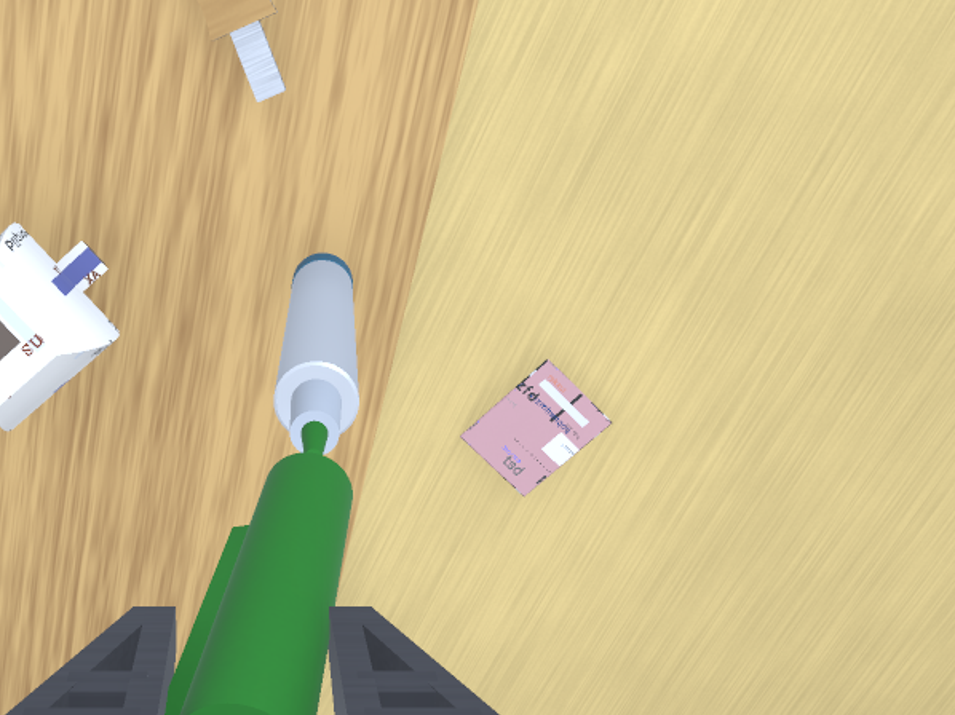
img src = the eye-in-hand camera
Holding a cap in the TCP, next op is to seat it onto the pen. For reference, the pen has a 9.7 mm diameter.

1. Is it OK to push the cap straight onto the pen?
No. Swing the cap's back end 5° right, pivoting on its leading end. Move the cap 6 mm to the far side. Then slide it straight on.
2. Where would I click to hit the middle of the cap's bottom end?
(308, 492)
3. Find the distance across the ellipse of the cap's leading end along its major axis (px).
89
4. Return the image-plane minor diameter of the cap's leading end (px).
80
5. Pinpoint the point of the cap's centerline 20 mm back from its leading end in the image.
(290, 561)
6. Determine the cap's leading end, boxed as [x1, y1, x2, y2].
[264, 451, 353, 532]
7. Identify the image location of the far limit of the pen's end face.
(312, 464)
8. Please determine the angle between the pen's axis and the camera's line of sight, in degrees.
24
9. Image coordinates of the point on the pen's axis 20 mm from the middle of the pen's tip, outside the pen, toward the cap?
(310, 511)
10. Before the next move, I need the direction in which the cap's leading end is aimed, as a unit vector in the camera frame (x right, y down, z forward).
[0.16, -0.33, 0.93]
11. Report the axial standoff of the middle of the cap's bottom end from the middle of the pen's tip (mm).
25
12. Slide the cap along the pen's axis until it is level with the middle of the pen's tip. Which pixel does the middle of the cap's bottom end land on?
(312, 425)
